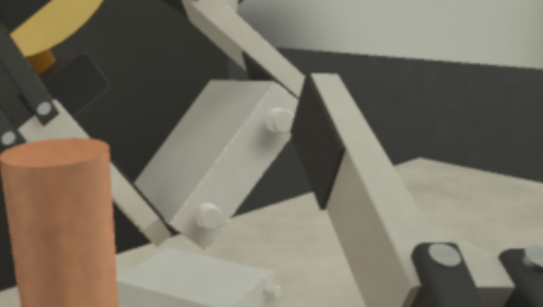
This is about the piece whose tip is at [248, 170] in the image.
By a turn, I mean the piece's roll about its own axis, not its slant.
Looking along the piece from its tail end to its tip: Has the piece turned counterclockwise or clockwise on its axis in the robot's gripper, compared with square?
clockwise

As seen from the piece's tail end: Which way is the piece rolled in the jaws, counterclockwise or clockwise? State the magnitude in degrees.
14 degrees clockwise

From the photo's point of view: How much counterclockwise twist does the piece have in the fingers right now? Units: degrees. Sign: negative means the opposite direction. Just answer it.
14
